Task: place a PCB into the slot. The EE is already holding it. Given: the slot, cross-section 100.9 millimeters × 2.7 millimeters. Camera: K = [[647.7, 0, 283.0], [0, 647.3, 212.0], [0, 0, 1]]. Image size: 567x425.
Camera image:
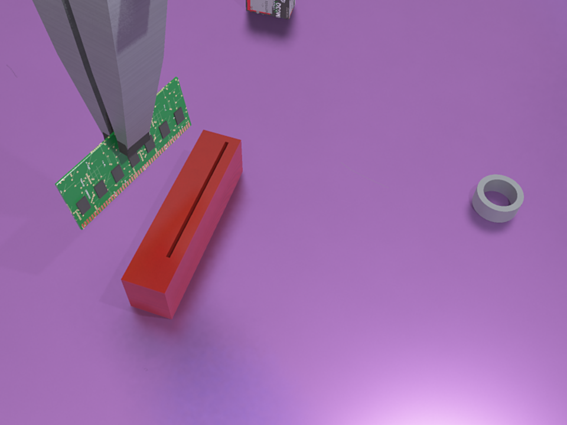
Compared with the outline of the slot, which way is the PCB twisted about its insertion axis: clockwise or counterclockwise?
It's twisted clockwise.
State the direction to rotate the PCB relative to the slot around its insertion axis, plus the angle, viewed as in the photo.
counterclockwise, 16°
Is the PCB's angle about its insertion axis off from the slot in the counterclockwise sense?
No.
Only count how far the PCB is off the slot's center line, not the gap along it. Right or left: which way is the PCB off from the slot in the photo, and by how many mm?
Left, 34.6 mm
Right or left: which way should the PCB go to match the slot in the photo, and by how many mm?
Right, 34.6 mm
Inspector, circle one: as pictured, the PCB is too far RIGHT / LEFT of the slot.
Left
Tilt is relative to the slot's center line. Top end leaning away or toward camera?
away
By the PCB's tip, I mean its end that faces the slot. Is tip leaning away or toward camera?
toward
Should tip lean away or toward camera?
away
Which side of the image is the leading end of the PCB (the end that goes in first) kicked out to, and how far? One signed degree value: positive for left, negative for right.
-6°
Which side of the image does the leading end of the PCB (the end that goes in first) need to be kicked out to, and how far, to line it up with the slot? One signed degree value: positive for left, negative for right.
6°
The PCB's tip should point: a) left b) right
a
